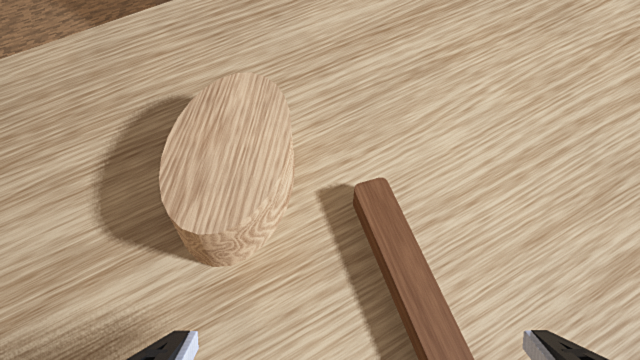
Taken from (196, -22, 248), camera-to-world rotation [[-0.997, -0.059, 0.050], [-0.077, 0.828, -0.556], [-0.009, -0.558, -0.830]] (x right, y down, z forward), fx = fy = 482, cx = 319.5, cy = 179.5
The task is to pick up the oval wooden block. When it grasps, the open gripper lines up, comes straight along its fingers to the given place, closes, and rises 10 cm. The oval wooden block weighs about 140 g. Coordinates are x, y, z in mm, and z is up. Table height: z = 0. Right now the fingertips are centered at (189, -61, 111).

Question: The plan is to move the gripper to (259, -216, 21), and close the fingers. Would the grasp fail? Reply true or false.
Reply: false

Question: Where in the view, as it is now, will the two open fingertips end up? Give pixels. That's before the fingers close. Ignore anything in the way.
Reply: (172, 119) and (319, 118)

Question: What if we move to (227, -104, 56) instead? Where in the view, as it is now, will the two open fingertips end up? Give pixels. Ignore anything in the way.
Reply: (160, 266) and (373, 266)
